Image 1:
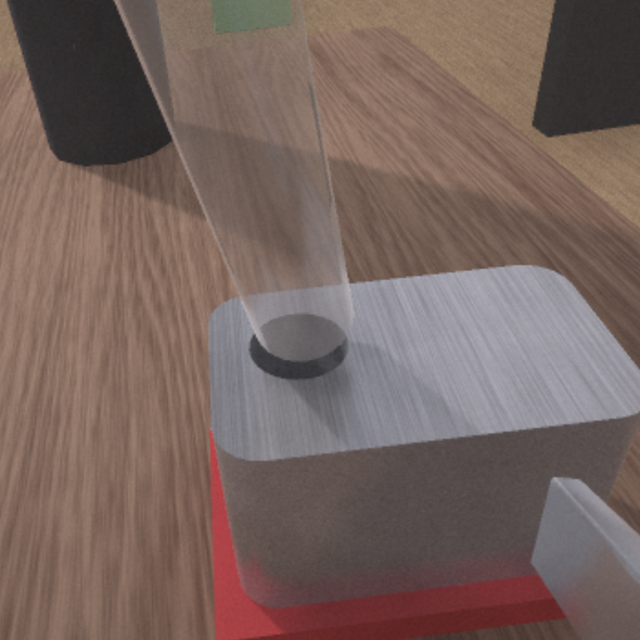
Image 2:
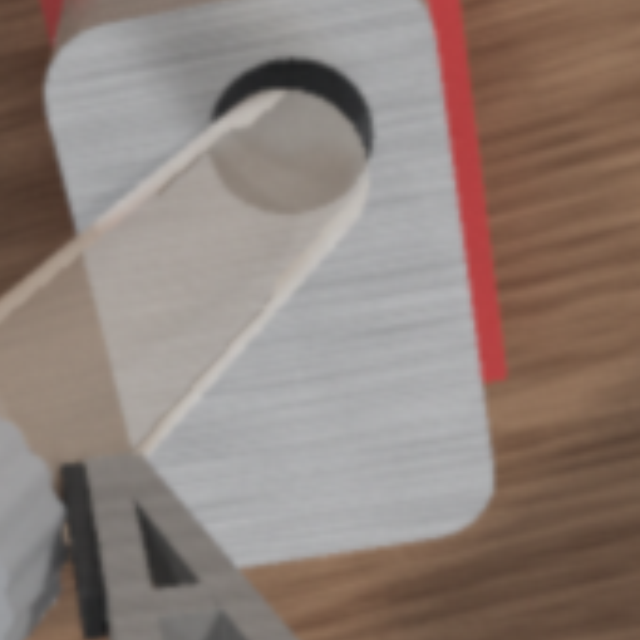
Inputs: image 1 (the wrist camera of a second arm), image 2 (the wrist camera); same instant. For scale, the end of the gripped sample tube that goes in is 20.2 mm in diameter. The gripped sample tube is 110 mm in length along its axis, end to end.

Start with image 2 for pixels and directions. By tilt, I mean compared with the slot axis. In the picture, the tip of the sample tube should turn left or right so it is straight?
left

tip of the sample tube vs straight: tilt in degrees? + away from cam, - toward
+8°

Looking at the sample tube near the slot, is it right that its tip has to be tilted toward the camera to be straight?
Yes

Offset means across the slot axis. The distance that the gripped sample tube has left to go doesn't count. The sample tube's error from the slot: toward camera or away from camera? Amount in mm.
Away from camera, 1.3 mm.

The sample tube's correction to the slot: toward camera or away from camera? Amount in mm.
Toward camera, 1.3 mm.
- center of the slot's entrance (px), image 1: (298, 344)
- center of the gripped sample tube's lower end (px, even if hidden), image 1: (303, 319)
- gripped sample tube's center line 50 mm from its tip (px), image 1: (247, 128)
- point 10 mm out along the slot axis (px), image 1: (296, 306)
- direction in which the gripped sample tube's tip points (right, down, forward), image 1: [0.19, 0.54, 0.82]
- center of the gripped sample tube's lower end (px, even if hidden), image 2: (290, 169)
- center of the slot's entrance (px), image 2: (290, 137)
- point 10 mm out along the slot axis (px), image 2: (291, 170)
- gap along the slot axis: 6.8 mm
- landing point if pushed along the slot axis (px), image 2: (289, 147)
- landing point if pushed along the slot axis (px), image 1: (304, 345)

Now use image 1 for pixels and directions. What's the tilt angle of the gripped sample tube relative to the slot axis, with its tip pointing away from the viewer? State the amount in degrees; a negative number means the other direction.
18

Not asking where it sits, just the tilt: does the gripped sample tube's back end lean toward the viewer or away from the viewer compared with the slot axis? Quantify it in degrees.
toward, 18 deg
